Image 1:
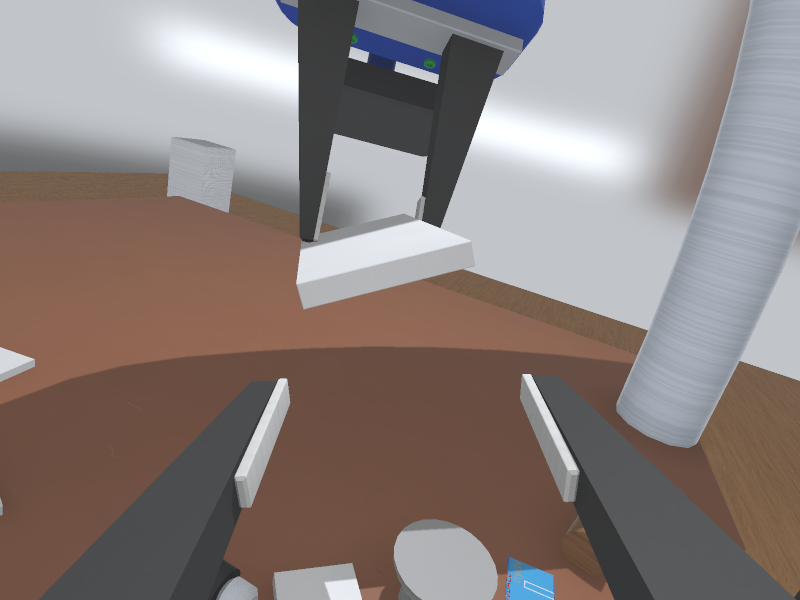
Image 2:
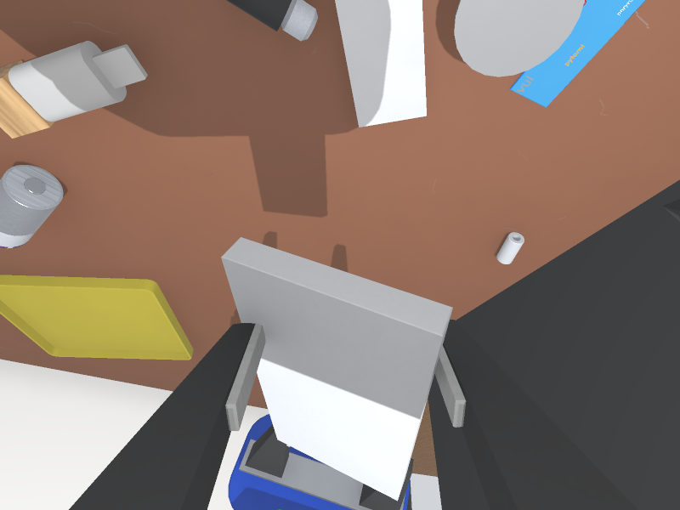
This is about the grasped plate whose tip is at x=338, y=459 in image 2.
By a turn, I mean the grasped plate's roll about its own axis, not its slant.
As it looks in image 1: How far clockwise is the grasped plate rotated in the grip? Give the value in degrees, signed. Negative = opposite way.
-26
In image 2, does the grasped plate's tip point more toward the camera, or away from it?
away
